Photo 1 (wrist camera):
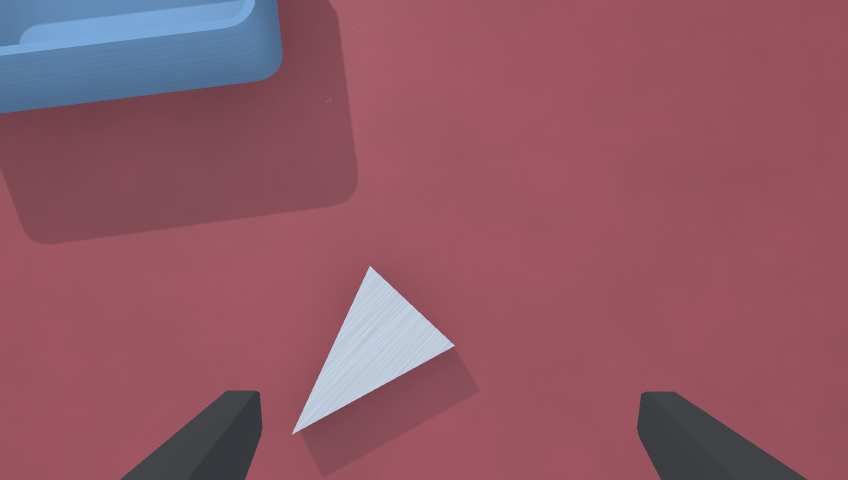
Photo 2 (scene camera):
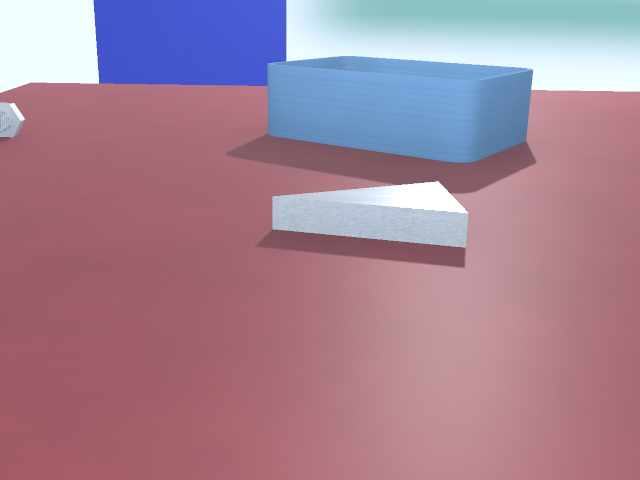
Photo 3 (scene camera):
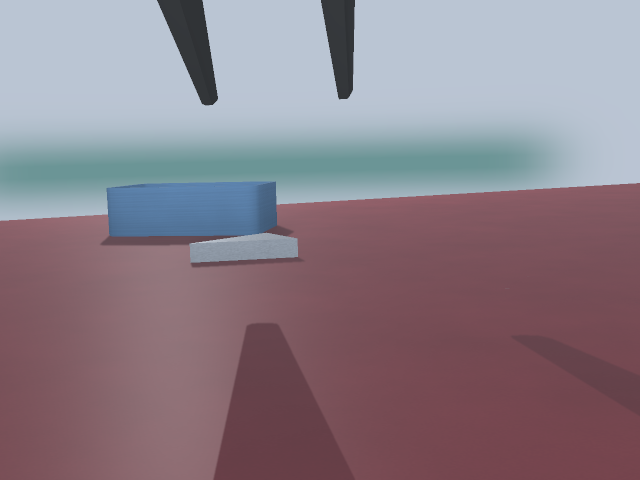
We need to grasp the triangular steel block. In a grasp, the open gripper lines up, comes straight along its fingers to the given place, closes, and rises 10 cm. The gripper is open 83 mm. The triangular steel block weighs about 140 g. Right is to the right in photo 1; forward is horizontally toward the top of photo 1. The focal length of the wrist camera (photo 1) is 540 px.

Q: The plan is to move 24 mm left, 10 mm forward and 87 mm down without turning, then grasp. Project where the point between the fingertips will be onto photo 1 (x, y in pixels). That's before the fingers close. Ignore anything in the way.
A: (372, 351)

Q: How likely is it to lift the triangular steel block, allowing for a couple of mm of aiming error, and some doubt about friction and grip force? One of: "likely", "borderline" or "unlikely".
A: unlikely

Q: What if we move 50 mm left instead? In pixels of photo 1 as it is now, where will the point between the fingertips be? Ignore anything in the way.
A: (222, 411)

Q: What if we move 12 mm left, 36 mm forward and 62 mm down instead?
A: (403, 277)
